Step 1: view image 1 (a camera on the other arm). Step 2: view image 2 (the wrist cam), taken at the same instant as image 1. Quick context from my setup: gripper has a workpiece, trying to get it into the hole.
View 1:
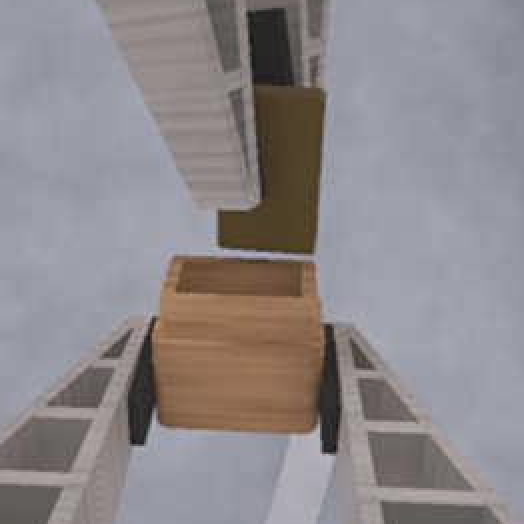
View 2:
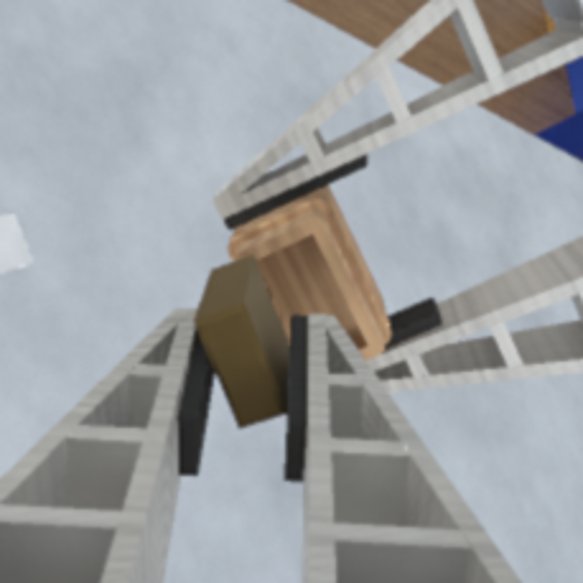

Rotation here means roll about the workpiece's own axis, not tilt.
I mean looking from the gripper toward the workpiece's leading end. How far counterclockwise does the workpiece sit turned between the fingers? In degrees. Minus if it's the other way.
+23
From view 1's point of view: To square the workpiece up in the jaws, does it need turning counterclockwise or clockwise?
clockwise
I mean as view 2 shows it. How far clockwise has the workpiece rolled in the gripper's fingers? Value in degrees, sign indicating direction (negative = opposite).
-23
